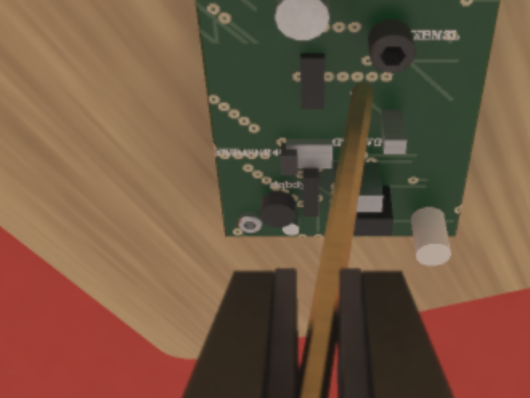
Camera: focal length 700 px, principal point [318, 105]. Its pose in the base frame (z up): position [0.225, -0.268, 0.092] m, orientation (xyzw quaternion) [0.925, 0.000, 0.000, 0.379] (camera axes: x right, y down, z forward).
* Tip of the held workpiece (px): [363, 89]
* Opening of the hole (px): [392, 56]
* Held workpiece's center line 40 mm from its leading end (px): [323, 326]
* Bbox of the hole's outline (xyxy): [379, 46, 405, 65]
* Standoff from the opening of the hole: 6 mm
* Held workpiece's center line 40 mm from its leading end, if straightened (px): [383, 329]
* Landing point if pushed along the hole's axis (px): [361, 65]
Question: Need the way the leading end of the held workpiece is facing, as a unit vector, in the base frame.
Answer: [0.15, -0.09, -0.98]
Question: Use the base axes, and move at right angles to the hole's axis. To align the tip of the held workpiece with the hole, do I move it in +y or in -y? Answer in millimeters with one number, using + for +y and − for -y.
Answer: 2
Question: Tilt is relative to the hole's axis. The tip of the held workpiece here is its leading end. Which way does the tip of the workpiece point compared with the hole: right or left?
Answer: Right
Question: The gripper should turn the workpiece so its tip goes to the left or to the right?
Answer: So the tip goes to the left.
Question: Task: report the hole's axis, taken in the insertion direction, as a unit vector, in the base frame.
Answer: [0.00, -0.10, -1.00]
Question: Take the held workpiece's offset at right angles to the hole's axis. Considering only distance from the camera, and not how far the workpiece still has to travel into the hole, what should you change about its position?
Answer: Move it closer to the camera
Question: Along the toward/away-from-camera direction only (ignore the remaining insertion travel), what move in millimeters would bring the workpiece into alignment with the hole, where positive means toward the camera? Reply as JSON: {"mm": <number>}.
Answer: {"mm": 1}
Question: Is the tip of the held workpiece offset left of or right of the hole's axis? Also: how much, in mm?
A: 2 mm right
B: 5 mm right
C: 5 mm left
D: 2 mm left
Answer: C
